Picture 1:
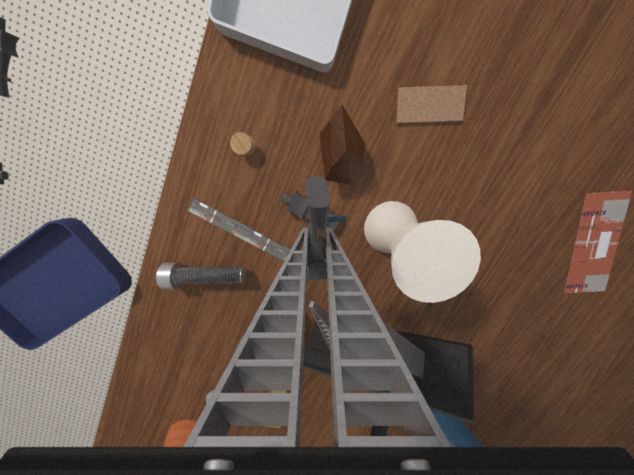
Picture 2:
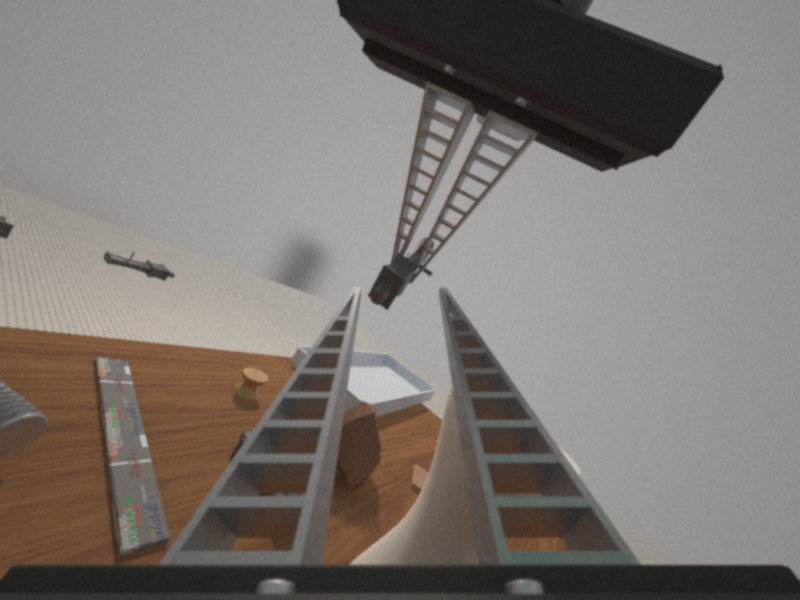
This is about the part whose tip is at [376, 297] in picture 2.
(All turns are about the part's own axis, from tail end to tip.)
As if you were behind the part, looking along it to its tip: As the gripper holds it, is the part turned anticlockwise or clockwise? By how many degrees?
7 degrees anticlockwise
